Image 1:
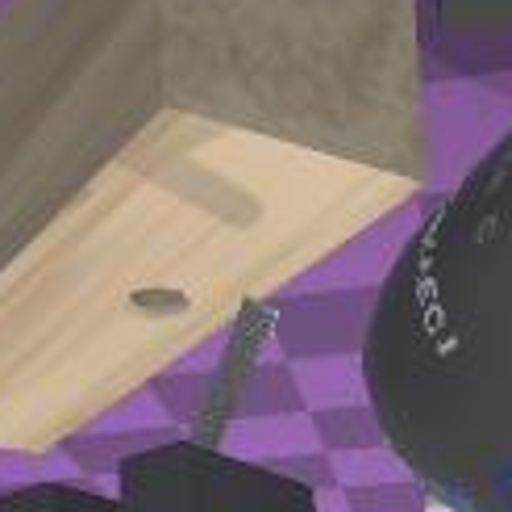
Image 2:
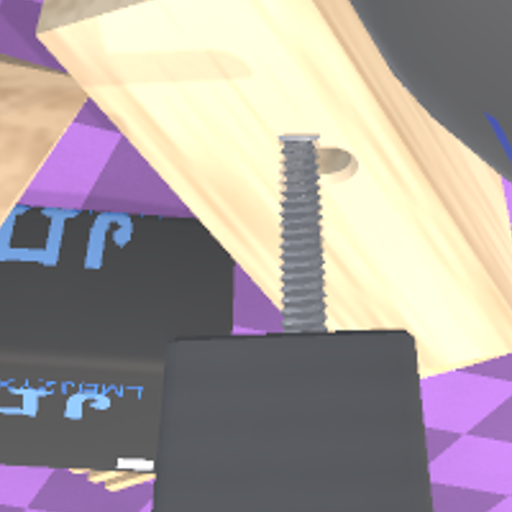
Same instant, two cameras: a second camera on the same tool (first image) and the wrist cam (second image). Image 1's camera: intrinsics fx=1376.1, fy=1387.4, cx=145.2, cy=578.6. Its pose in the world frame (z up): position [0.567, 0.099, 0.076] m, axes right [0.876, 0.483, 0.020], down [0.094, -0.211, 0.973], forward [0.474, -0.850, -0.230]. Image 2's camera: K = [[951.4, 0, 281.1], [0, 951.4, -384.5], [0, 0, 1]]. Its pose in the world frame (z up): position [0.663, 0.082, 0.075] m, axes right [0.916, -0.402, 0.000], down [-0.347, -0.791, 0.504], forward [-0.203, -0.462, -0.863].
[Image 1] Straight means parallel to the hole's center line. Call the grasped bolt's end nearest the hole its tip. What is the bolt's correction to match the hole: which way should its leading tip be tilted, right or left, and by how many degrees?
Left, 25 degrees

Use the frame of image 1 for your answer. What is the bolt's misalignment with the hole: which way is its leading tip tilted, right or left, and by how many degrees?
Right, 25 degrees

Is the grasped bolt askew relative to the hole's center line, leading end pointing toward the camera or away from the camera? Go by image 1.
Toward

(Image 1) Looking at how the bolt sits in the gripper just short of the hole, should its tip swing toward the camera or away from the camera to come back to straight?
Its tip should swing 21° away from the camera.

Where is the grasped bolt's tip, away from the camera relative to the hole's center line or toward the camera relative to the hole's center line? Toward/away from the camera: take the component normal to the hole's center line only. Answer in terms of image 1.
Toward

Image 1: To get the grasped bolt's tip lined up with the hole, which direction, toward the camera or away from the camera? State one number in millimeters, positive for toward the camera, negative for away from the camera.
-10
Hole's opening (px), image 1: [156, 303]
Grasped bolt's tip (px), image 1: [262, 303]
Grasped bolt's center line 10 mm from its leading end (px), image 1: [216, 409]
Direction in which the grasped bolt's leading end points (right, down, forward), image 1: [0.39, -0.91, -0.14]
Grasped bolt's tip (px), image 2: [298, 134]
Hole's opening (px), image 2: [325, 166]
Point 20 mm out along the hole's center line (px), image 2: [334, 409]
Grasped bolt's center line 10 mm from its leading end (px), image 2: [302, 270]
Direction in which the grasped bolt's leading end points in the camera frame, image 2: [-0.02, -0.89, 0.46]
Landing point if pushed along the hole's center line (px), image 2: [297, 82]
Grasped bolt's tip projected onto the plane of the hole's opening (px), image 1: [259, 250]

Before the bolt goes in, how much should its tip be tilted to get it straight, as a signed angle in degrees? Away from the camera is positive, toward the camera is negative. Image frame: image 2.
+32°

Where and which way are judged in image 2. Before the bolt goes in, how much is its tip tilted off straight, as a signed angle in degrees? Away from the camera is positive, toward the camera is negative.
-32°
